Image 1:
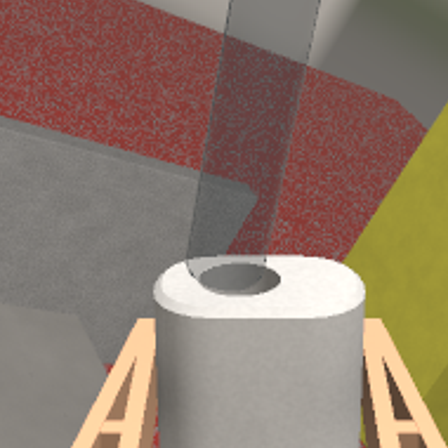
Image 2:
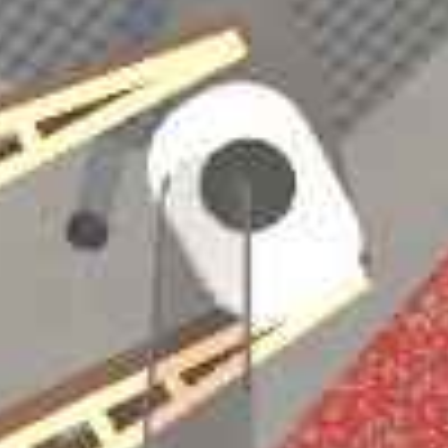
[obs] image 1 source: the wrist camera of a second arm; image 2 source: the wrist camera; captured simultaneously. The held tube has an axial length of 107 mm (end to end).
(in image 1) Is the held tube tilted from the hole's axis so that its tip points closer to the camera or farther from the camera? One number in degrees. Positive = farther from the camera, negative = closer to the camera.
7

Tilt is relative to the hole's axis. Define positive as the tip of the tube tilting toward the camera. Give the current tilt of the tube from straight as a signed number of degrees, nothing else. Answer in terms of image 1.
-7

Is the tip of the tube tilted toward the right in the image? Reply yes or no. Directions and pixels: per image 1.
no

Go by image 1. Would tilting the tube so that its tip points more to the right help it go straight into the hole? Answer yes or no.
yes

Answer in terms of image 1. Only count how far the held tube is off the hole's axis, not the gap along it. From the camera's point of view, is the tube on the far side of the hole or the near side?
The near side

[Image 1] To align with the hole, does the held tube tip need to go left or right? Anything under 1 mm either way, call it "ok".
Right

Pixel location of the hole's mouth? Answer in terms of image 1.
(239,279)

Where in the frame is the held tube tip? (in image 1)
(223,272)

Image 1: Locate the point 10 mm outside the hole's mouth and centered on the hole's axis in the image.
(239,212)

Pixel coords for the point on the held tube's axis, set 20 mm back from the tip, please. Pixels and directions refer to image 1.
(248,137)

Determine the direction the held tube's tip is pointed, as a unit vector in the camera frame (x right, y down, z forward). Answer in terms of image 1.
[-0.18, 0.88, 0.44]

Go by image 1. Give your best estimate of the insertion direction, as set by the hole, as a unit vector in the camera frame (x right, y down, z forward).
[0.00, 0.94, 0.35]

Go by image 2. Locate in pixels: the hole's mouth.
(247,185)

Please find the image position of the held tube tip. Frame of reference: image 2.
(205,195)

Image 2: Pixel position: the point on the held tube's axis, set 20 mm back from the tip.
(202,281)

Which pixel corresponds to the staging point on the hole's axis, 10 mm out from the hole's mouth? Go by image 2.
(249,209)

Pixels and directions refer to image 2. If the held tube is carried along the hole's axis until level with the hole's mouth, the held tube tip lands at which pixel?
(205,188)

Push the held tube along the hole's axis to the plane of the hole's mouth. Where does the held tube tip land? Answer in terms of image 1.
(223,292)

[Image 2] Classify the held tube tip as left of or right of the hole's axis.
Left

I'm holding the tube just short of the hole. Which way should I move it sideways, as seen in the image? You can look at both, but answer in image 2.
Right.

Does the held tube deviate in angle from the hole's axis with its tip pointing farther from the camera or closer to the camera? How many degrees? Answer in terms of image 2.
12° closer

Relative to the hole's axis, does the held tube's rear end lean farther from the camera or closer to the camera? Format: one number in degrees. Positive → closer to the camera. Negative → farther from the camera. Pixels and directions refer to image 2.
-12
